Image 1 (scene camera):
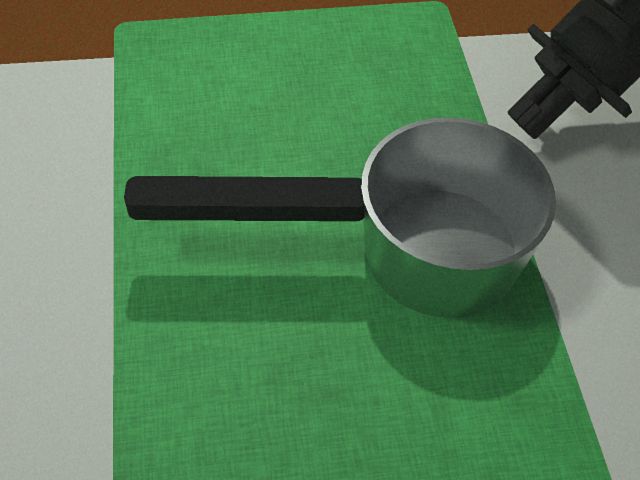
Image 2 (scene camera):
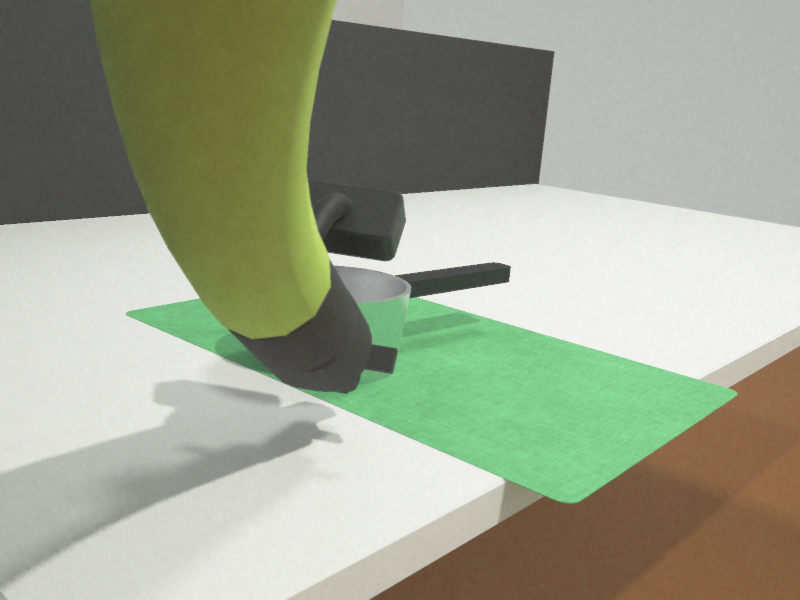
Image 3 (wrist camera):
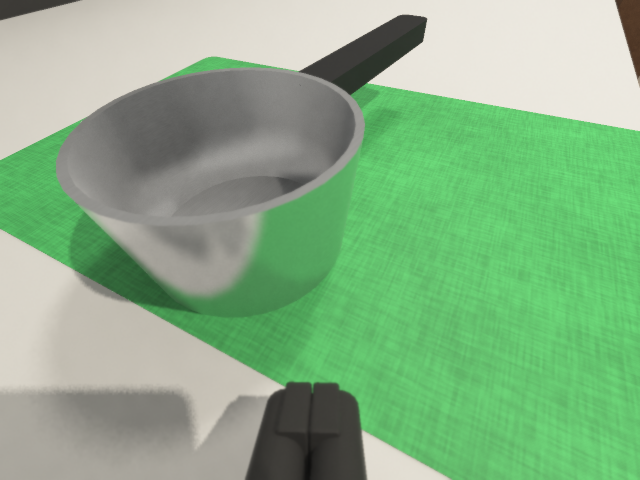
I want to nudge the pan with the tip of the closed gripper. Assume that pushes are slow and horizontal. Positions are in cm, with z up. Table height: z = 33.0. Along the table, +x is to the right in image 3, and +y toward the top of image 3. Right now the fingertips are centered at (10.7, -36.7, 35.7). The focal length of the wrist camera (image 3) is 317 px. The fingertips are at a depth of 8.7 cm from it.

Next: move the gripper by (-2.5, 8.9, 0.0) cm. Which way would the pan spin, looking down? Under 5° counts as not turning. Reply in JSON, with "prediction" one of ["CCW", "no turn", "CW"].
{"prediction": "no turn"}

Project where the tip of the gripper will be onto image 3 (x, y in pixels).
(261, 203)

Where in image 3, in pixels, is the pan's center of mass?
(254, 184)

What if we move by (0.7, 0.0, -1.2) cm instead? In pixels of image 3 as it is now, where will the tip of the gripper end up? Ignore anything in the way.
(336, 428)

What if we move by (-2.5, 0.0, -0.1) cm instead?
(221, 420)

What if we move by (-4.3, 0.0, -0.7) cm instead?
(168, 425)
